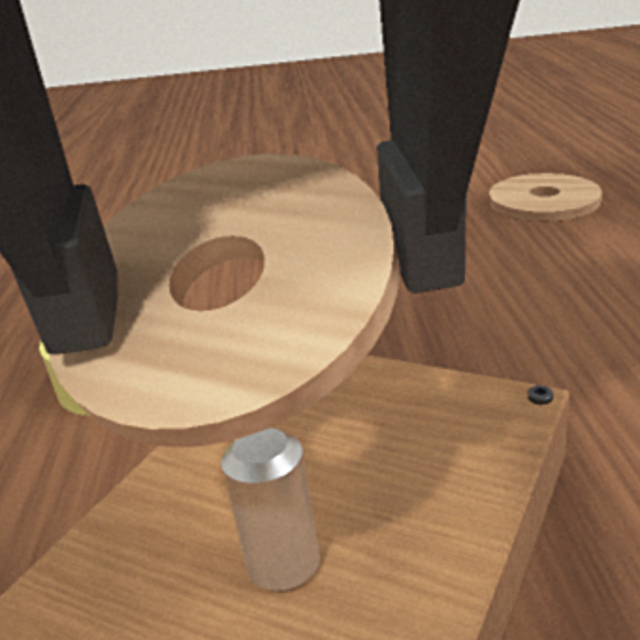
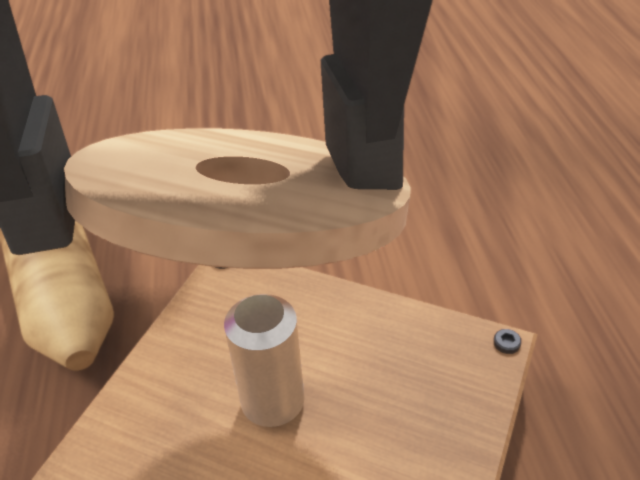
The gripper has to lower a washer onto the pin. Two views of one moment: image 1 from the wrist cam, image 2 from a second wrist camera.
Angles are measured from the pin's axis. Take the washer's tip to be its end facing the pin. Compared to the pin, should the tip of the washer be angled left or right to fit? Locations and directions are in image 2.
Right.
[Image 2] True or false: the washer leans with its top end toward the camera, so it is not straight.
False
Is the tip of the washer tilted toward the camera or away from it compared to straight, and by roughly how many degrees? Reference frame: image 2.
Toward the camera, 19°
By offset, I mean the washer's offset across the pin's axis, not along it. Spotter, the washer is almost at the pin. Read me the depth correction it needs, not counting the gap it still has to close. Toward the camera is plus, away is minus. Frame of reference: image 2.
-0.7 mm
